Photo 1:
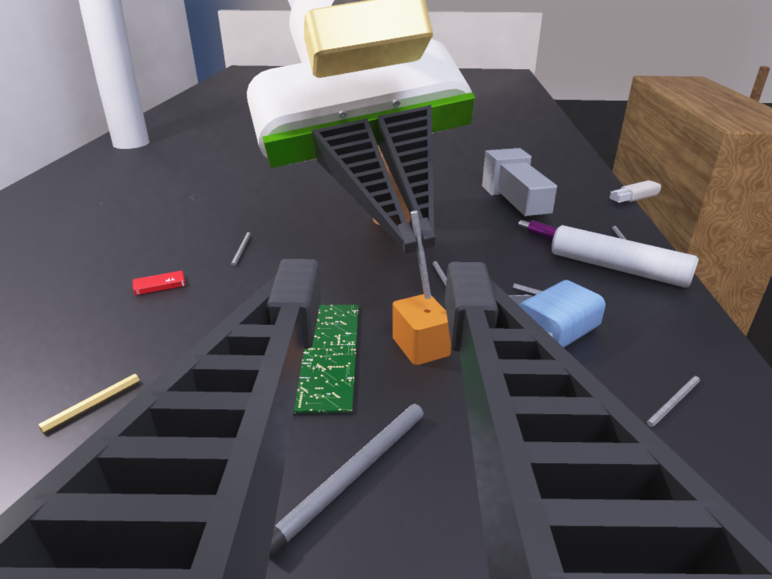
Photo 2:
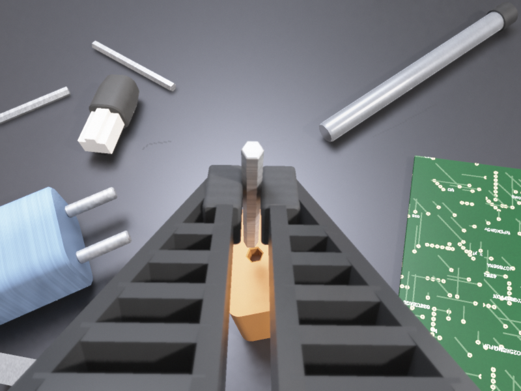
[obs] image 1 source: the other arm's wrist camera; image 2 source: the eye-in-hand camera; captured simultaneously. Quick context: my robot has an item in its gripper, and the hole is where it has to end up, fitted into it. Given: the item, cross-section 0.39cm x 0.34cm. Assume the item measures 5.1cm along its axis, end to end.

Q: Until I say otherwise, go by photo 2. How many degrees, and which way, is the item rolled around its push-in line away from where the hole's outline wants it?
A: 10.0° clockwise.
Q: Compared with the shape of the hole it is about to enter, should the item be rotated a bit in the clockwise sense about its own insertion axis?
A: No
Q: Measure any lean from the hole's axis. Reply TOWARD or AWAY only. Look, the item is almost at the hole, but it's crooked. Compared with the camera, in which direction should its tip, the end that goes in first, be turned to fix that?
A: TOWARD
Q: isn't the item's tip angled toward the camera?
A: no
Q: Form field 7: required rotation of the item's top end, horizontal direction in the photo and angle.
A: Left, 5.3°
